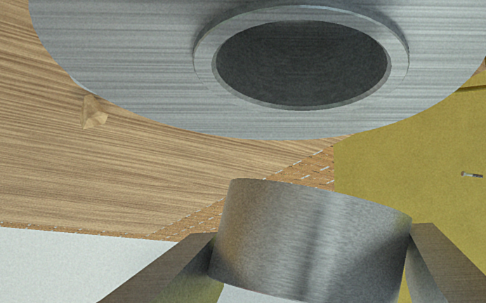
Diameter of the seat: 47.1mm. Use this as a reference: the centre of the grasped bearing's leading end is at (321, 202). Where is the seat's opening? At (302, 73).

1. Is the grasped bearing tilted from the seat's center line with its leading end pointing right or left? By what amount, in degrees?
13.0 degrees right
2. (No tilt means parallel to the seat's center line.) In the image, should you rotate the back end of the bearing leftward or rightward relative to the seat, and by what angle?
Rightward, 13.0°
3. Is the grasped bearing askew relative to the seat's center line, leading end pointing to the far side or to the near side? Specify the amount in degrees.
7.7 degrees to the near side
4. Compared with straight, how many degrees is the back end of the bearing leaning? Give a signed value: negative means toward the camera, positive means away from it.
+7.7°
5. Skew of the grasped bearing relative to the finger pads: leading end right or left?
right
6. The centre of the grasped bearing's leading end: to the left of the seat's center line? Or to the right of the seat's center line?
right
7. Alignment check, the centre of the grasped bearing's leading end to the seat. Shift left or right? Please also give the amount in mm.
4.4 mm left
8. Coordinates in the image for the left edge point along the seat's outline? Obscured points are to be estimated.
(217, 73)
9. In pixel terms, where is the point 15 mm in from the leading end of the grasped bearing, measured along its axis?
(308, 260)
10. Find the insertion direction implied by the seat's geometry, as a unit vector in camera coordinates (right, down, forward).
[-0.03, -0.95, 0.30]
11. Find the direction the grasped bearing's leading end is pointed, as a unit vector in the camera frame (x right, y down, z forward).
[0.20, -0.96, 0.17]
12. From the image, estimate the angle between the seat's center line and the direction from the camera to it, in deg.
60.8
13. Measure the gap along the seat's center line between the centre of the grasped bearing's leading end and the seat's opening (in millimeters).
37.0
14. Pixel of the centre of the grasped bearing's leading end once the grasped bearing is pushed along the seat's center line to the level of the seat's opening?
(318, 72)
